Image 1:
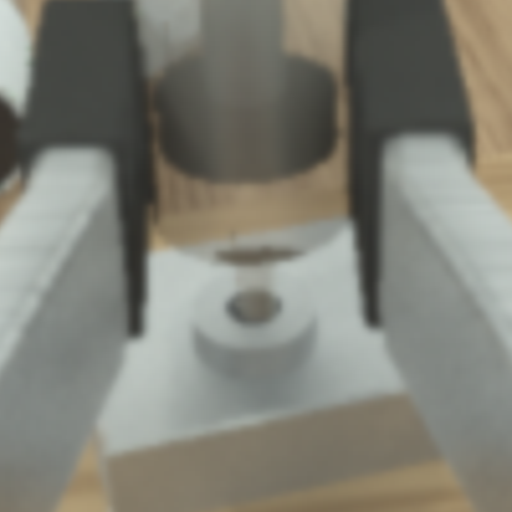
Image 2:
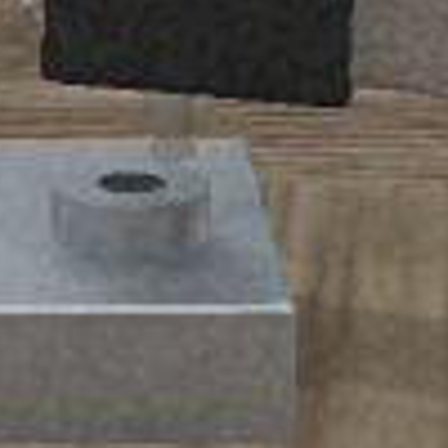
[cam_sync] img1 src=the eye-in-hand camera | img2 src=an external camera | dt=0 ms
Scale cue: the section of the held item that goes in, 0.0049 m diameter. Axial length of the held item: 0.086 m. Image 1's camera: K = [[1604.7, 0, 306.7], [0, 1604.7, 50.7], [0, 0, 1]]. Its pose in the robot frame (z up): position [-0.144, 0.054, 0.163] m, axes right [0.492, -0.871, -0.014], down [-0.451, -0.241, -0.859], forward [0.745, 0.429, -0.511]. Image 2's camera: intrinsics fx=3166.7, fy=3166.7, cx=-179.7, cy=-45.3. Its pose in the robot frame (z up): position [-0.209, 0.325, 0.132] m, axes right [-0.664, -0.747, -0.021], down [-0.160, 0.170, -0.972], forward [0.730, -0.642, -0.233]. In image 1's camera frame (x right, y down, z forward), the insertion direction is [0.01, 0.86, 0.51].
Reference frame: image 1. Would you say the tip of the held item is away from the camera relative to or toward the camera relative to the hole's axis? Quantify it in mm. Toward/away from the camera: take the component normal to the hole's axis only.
4 mm toward
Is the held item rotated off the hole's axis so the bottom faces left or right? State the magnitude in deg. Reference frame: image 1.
1° right
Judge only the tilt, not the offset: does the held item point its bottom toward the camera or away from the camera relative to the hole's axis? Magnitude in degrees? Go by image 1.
6° toward
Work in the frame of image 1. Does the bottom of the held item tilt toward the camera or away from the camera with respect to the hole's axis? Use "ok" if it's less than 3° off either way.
toward
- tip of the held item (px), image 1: (257, 310)
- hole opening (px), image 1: (253, 306)
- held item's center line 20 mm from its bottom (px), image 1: (249, 149)
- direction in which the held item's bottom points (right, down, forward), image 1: [0.03, 0.91, 0.42]
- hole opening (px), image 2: (130, 182)
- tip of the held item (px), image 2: (174, 156)
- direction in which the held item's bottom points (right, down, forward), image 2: [0.12, 0.97, 0.22]
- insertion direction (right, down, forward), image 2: [0.02, 0.97, 0.23]
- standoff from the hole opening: 3 mm
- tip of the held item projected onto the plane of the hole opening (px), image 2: (174, 183)
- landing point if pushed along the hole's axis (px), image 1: (258, 328)
